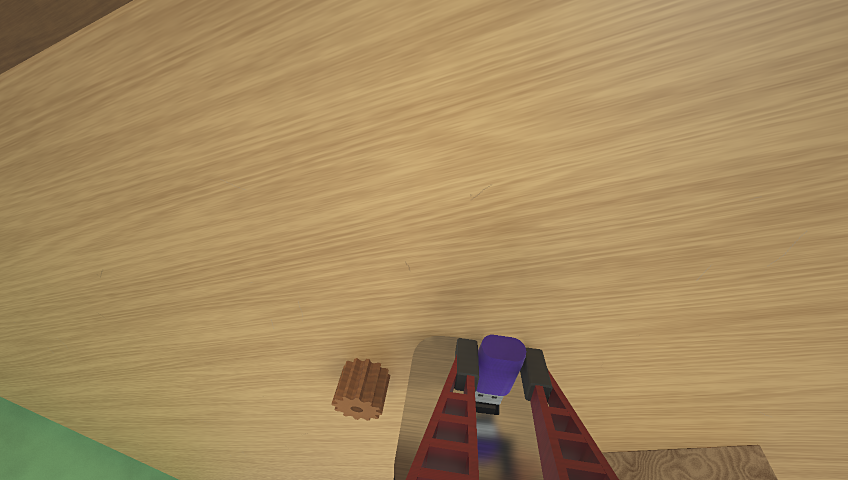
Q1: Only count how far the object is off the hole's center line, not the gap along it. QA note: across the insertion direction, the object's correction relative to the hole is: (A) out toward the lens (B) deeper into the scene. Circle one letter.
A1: B
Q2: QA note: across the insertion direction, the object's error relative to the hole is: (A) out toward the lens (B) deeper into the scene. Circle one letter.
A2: A
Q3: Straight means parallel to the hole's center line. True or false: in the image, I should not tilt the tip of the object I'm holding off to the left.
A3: True
